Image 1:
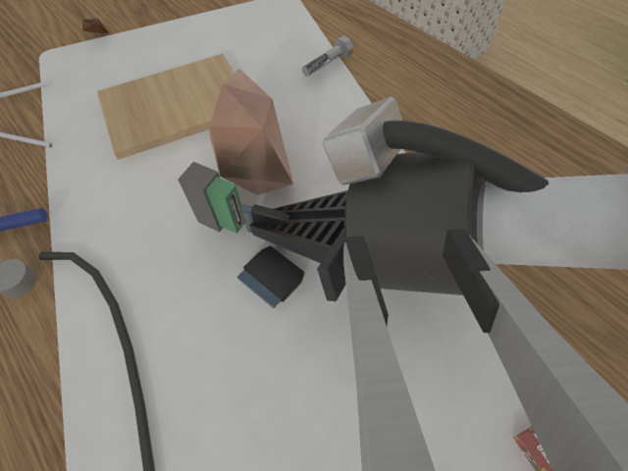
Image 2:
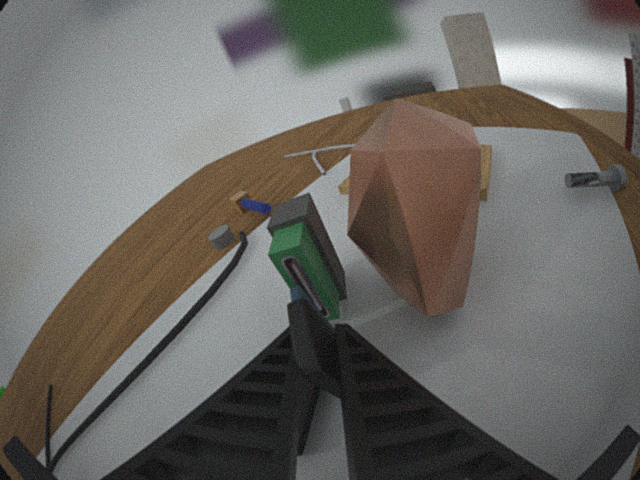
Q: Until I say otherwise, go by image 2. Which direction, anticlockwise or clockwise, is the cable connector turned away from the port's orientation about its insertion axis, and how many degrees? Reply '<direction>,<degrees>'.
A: anticlockwise,3

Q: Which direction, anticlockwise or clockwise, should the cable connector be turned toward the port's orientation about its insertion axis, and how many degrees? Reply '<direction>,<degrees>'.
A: clockwise,3

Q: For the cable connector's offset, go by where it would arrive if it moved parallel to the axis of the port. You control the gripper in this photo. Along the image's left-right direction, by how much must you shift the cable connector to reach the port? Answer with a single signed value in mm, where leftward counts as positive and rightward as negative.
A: +3.1 mm

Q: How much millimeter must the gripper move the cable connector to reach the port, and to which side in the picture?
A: 3.1 mm to the left

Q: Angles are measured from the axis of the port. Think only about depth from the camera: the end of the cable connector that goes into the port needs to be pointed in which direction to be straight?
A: Toward the camera

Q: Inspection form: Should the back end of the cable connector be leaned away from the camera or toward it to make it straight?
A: The back end should be leaned 2° away from the camera.

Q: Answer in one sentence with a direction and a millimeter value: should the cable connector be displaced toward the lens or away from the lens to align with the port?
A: It should be displaced 5.6 mm toward the lens.

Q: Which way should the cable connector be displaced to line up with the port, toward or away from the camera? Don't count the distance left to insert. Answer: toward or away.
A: toward

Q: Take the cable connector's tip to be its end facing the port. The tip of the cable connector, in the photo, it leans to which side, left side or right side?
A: left

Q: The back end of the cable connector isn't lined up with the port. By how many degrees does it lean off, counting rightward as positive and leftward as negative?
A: +12°

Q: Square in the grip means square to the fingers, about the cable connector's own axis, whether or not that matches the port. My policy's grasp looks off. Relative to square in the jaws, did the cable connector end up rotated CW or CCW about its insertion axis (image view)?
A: CCW

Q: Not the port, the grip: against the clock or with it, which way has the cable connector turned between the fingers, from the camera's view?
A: against

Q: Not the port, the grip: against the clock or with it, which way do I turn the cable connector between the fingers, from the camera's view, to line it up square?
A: with
